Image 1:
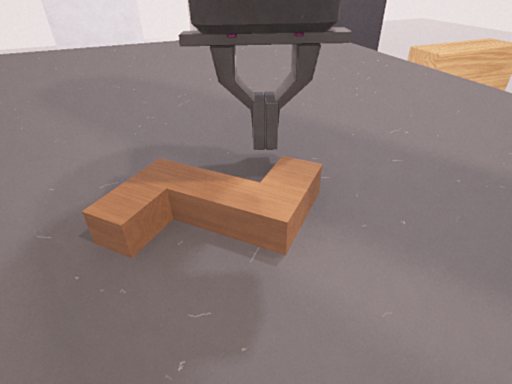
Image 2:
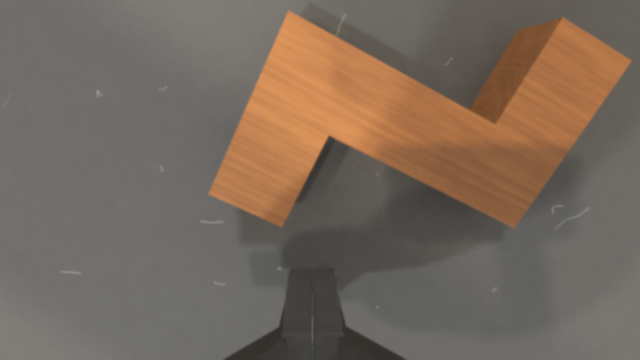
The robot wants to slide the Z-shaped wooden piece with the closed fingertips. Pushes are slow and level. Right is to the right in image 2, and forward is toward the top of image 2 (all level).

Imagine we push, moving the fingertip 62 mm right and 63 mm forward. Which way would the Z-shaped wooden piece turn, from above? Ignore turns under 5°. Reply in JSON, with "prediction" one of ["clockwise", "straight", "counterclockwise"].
{"prediction": "counterclockwise"}

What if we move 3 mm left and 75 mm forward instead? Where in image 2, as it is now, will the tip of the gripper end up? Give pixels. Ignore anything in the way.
(298, 54)
